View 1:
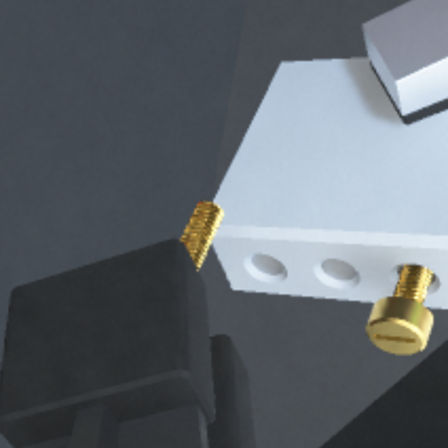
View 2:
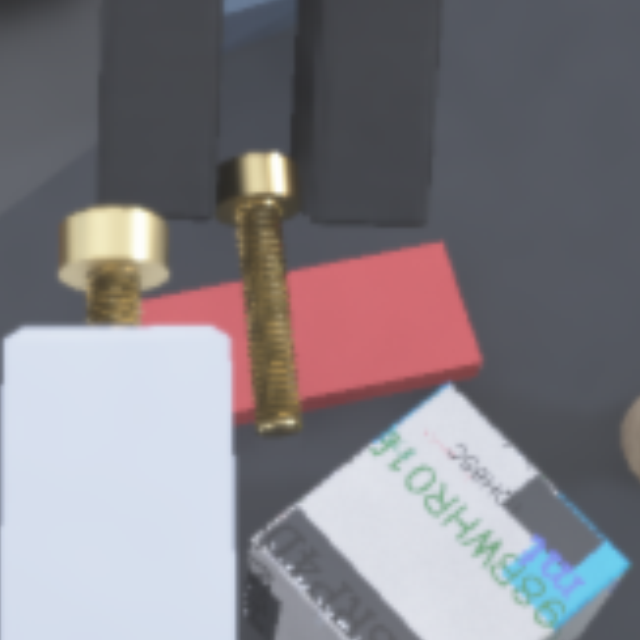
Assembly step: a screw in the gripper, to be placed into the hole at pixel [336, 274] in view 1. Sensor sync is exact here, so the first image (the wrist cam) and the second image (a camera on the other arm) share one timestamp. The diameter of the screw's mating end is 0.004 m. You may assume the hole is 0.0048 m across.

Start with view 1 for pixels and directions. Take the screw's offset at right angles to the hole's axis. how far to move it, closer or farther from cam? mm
farther, 3.8 mm

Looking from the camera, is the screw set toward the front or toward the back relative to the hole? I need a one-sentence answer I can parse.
It is set toward the front.

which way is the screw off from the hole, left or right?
left
